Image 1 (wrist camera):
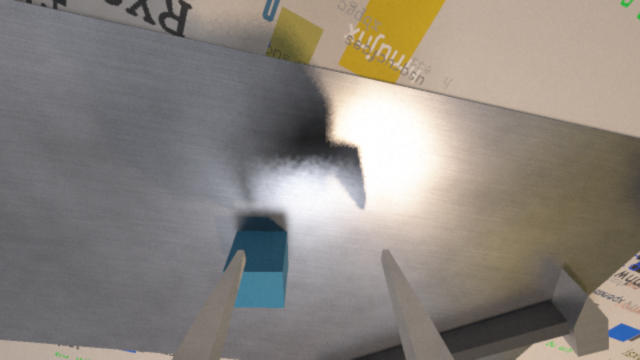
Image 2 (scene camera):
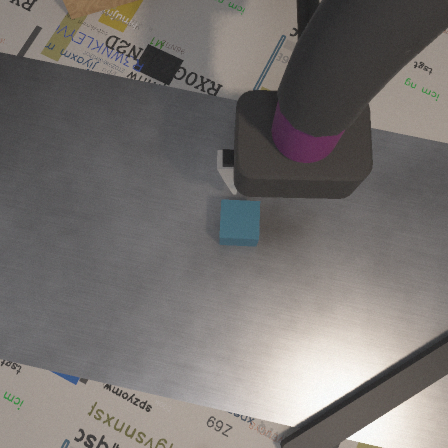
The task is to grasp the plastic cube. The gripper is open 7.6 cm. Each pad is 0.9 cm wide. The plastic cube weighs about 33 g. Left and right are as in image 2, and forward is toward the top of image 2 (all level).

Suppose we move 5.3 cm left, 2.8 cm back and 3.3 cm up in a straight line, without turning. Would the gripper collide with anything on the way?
No
